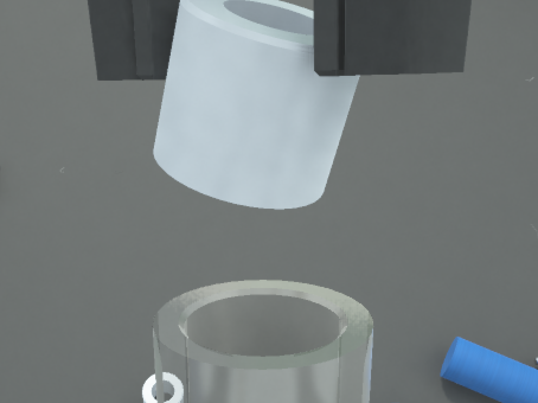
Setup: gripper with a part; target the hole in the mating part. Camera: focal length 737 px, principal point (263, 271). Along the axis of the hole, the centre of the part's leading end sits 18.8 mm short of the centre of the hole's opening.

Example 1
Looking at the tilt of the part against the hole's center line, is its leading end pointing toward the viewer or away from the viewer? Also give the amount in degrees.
11 degrees away
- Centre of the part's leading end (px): (240, 166)
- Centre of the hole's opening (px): (263, 318)
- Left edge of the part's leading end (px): (153, 147)
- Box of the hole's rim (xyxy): [184, 290, 342, 353]
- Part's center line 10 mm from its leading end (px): (262, 75)
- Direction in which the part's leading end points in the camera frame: [-0.24, 0.84, 0.49]
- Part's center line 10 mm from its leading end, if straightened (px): (239, 69)
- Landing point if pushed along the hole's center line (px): (241, 328)
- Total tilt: 17 degrees
